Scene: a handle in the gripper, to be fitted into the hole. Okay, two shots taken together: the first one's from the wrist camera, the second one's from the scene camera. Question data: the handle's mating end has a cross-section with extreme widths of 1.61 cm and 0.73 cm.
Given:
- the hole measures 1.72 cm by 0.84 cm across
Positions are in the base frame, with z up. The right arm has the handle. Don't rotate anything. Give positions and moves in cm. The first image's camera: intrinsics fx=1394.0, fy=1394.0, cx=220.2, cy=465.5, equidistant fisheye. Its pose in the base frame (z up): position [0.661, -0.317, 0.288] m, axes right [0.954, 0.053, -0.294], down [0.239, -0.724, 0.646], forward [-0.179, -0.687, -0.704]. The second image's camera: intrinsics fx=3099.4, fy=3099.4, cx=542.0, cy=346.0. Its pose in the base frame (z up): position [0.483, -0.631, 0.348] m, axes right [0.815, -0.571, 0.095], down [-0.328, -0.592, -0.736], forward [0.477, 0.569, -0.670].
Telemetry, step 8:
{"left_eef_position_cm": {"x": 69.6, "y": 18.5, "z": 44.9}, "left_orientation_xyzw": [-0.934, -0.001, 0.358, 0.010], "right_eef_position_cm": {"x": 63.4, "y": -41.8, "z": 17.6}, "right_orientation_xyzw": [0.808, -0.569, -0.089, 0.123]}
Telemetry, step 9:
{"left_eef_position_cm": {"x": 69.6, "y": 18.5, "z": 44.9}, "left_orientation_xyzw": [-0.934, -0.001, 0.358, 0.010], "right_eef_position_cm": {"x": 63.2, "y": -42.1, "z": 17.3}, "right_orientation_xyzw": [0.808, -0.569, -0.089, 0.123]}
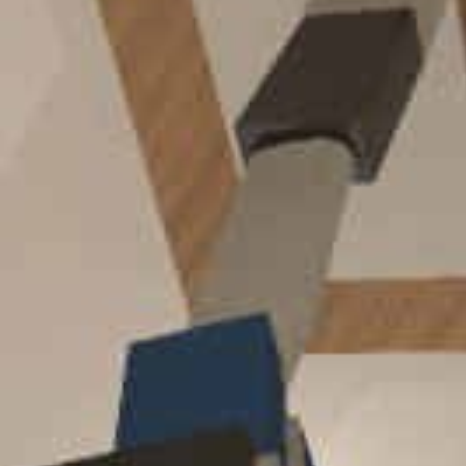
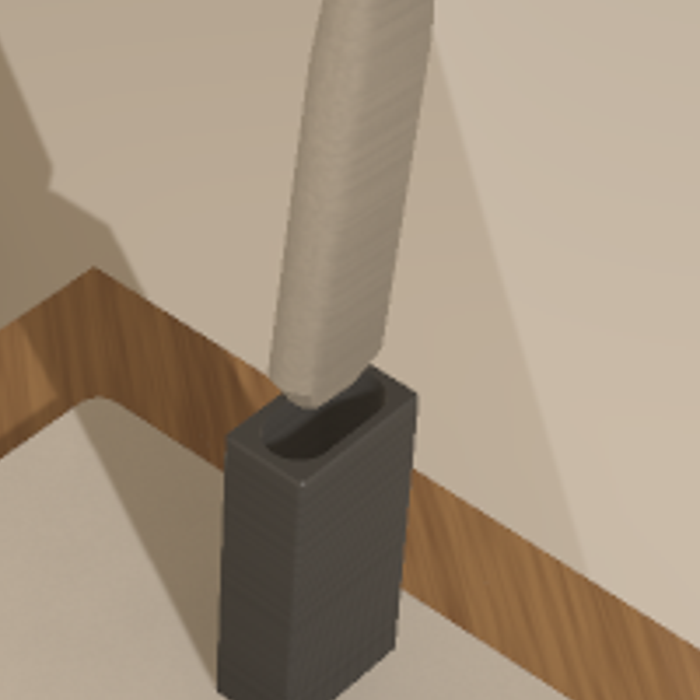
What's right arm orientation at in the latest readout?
[0.808, -0.569, -0.089, 0.123]

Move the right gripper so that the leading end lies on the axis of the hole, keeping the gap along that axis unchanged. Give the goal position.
{"x": 63.1, "y": -42.3, "z": 17.3}

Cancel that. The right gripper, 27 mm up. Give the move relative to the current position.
{"x": 0.0, "y": 0.0, "z": 2.7}
